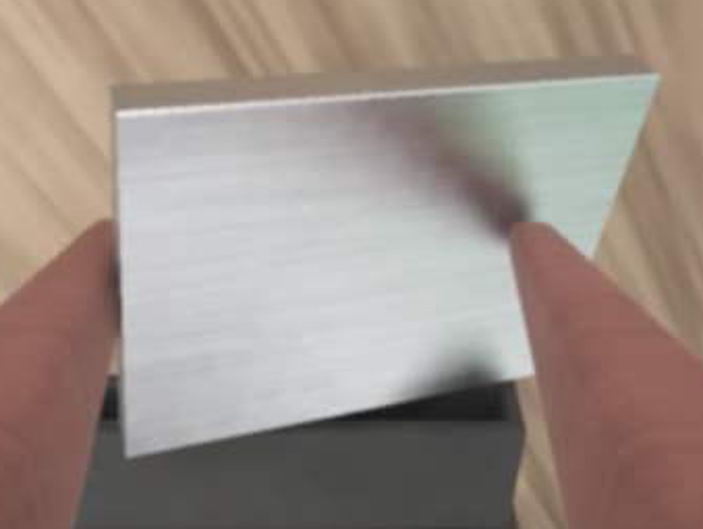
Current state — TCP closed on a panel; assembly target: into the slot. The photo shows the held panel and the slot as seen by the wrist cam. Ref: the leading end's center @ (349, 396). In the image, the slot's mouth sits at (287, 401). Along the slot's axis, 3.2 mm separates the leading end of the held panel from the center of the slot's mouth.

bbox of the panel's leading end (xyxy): [119, 345, 548, 459]
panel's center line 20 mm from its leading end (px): (374, 262)
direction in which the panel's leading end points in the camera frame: [-0.12, 0.81, 0.57]
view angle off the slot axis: 44 degrees
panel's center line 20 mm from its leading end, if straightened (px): (353, 255)
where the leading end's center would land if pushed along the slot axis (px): (348, 416)

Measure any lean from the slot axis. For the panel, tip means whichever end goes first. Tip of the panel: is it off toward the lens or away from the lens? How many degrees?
Away from the lens, 3°

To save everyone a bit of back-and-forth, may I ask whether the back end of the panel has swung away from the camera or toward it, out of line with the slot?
Toward

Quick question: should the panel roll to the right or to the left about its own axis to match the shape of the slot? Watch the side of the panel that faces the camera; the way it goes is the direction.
left

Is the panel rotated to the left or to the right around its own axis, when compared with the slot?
right

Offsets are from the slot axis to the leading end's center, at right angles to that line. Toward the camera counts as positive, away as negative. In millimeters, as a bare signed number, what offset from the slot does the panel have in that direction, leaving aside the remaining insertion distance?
2

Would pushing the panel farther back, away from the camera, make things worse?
No

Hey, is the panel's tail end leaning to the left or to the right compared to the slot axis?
right

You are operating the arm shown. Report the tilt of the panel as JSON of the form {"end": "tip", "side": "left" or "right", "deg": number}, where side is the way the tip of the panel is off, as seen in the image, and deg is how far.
{"end": "tip", "side": "left", "deg": 6}

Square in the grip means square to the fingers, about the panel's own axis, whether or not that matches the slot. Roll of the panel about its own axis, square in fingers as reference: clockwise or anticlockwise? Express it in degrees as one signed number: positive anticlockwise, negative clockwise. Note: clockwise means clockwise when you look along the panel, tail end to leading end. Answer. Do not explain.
+19
